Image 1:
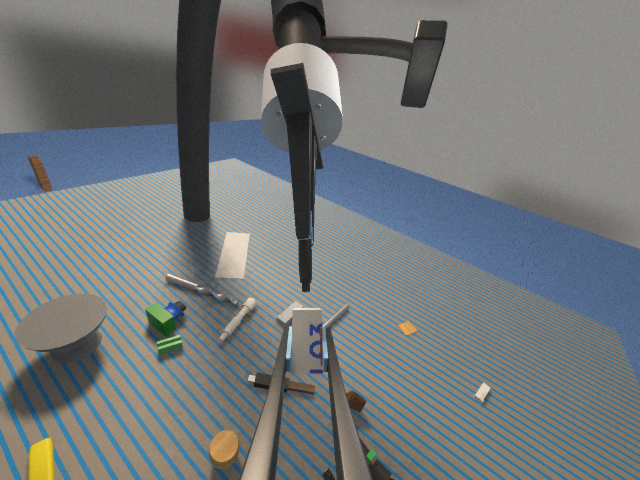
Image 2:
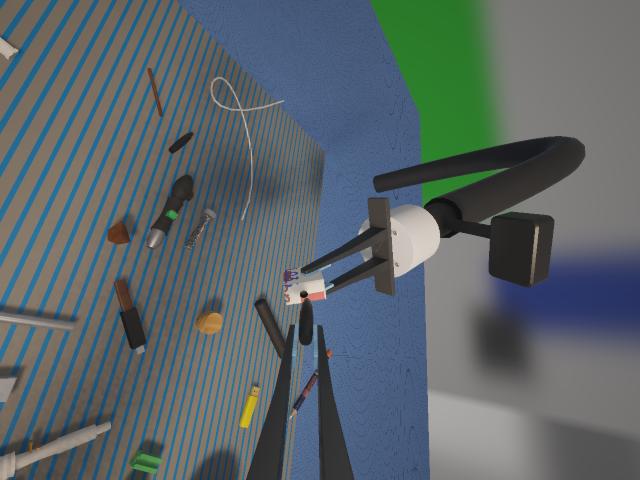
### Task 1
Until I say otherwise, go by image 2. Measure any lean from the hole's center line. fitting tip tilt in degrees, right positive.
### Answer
5
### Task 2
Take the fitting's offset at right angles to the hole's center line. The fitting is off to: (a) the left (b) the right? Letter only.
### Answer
b
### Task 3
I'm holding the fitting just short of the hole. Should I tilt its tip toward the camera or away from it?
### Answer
Away from the camera.
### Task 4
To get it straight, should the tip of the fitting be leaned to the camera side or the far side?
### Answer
Lean it 2° to the far side.
